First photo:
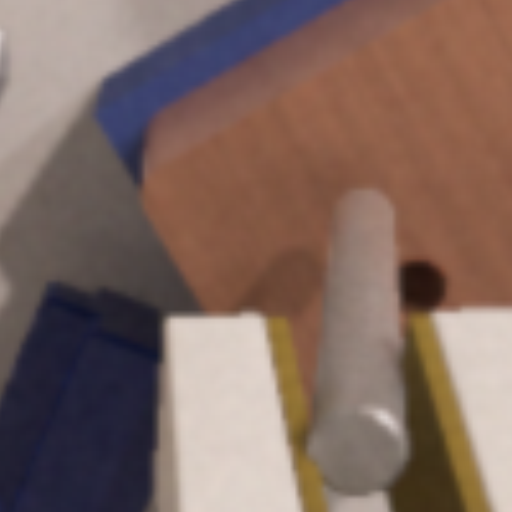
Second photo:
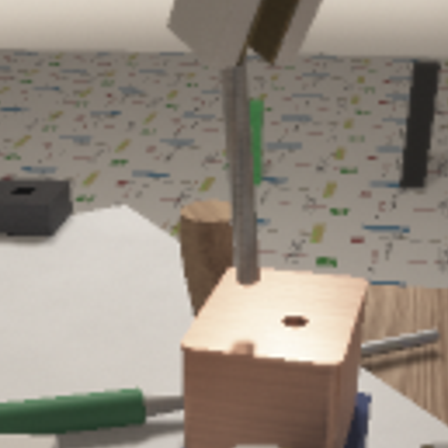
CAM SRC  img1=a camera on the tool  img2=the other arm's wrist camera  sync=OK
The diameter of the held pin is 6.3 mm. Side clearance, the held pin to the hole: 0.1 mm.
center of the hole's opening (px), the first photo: [416, 290]
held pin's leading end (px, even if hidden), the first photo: [362, 217]
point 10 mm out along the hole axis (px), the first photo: [429, 313]
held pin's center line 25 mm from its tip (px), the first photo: [361, 273]
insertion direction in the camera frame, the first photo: [0.08, -0.31, 0.95]
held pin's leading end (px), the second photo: [248, 281]
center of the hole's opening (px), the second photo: [294, 321]
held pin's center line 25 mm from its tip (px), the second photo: [241, 187]
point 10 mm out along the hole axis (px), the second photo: [296, 285]
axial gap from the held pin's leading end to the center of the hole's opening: 10.5 mm
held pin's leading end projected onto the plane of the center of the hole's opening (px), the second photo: [247, 318]
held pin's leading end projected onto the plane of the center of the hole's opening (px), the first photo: [353, 197]

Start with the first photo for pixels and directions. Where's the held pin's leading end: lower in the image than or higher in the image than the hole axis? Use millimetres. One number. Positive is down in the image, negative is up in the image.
-10.1

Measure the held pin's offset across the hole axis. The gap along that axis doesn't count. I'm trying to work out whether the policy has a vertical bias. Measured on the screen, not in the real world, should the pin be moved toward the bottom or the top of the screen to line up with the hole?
Bottom

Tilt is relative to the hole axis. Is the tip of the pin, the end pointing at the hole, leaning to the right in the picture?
Yes

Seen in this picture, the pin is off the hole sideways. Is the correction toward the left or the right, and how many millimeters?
Toward the right, 7.5 mm

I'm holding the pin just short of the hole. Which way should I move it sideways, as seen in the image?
Right.

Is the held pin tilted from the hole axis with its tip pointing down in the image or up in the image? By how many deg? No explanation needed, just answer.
0 degrees
